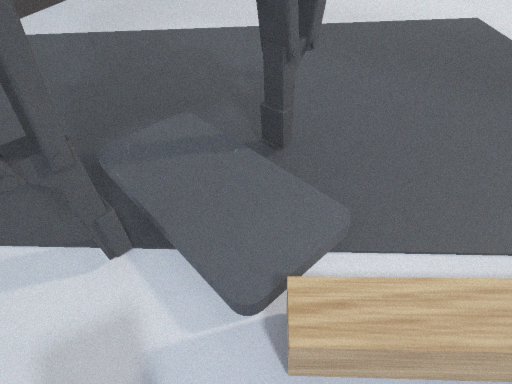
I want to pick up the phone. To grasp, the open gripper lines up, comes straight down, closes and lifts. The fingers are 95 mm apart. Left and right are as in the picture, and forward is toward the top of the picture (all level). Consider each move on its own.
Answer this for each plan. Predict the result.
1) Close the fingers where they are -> It's held firmly, and lifts cleanly.
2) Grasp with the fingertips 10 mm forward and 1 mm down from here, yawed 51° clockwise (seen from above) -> A finger hits the phone on the way in.
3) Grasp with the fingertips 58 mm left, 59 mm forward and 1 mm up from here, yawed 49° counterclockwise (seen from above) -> A finger hits the phone on the way in.
